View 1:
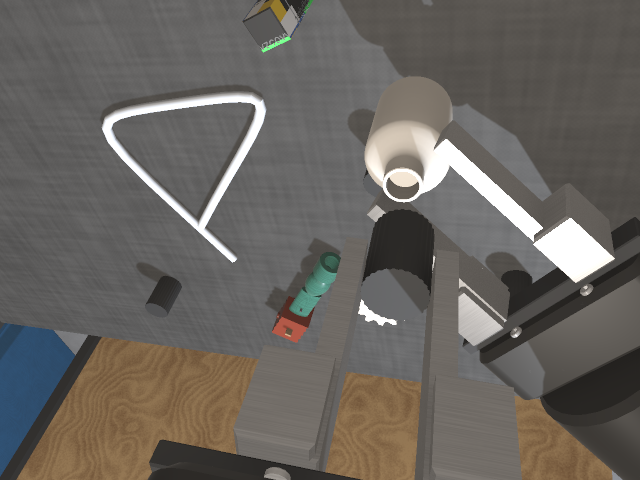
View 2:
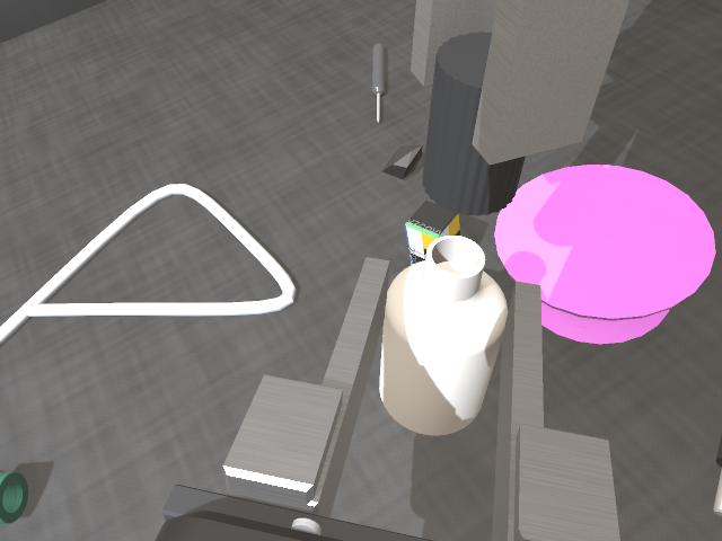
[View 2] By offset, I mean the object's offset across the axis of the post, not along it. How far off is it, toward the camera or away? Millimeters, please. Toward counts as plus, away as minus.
+3 mm
